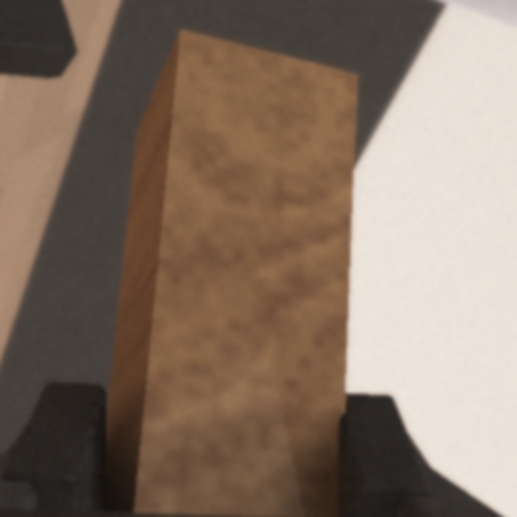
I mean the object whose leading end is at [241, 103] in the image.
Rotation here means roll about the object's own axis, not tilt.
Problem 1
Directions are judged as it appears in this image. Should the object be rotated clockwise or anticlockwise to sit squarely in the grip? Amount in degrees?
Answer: 16° anticlockwise
